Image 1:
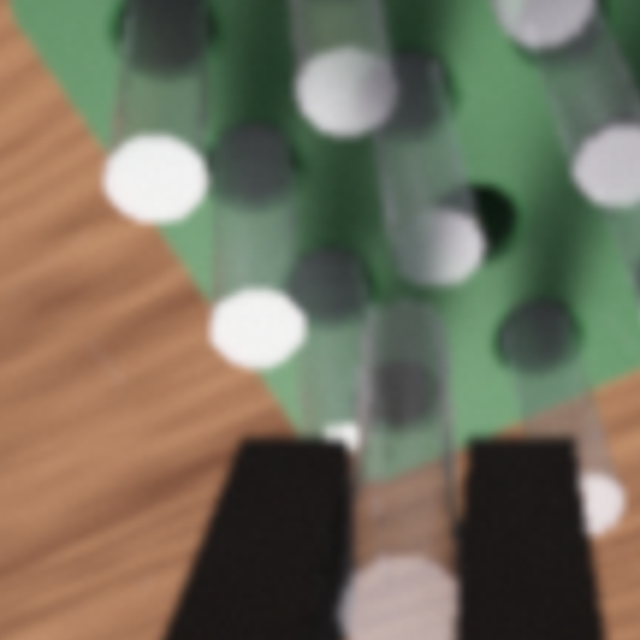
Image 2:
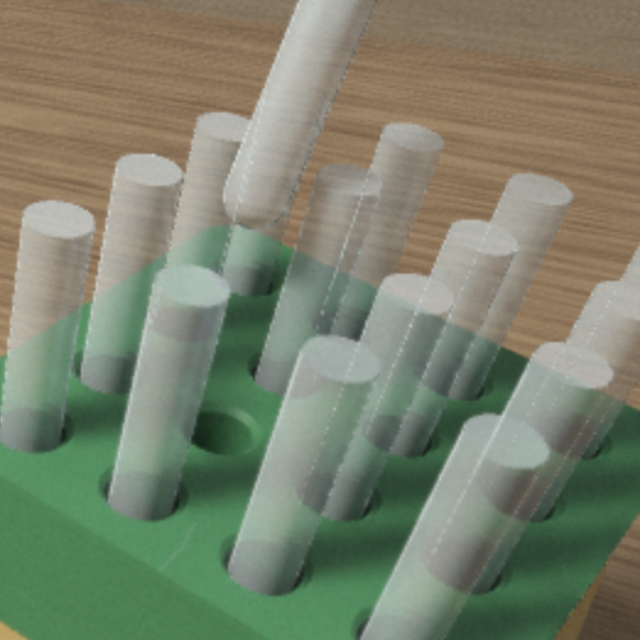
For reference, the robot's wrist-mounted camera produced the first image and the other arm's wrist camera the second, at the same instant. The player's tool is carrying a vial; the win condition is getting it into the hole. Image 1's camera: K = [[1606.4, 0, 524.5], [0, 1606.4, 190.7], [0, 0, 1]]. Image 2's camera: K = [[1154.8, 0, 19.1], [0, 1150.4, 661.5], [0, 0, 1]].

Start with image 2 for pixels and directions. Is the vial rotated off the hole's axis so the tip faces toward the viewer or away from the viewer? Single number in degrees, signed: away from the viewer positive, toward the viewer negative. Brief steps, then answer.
If it were straight, the vial would be seen about 63° from end-on
It's seen about 78° from end-on
Its tail end leans 78 - 63 = 15° away from the viewer, so its tip points toward the viewer
So: -15
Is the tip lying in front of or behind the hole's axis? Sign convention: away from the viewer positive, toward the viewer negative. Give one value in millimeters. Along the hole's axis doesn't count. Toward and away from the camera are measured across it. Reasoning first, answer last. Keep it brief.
Image 2: tip at (243, 226), hole at (219, 428)
Image 1: tip at (405, 327), hole at (476, 223)
Let g be the gap along the axis, d the offset away from image 2's camera, and s the offset to the right in image 2
s ≈ -4.1 mm
In image 2 it looks 25.5 mm out along the axis: 0.81 g + 0.58 d + 0.01 s = 25.5
In image 1 it looks 8.5 mm out along the axis: 0.56 g - 0.67 d - 0.49 s = 8.5
Solving: g = 24.1 mm, d = 10.4 mm
So: 10.4
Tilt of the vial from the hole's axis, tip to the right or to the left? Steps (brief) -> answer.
Tip at (243, 226)
20 mm back along its center line: (312, 63)
If it were straight, that would be at (285, 66)
The difference has a component of 24.2 px to the right
At about 8.5 px/mm, that's 24.2 / 8.5 = 2.8 mm
Its tail end leans asin(2.8 / 20) = 8° that way, so its tip points to the left
So: Left
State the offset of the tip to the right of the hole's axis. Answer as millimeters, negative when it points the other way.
-4.1
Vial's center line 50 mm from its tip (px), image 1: (403, 579)
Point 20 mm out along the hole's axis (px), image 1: (501, 326)
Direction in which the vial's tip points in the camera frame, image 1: [-0.07, -0.28, 0.96]
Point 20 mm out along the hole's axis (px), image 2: (256, 301)
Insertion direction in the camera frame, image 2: [-0.10, 0.65, 0.75]
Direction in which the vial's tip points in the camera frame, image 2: [-0.30, 0.76, 0.57]
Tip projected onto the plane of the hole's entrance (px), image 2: (202, 380)
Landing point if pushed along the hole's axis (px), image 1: (385, 201)
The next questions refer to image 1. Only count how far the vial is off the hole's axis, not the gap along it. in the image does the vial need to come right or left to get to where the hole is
right
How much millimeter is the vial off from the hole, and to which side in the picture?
9.7 mm to the left
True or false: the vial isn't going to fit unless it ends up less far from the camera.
False
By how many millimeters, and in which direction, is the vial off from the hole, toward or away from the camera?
5.5 mm toward the camera
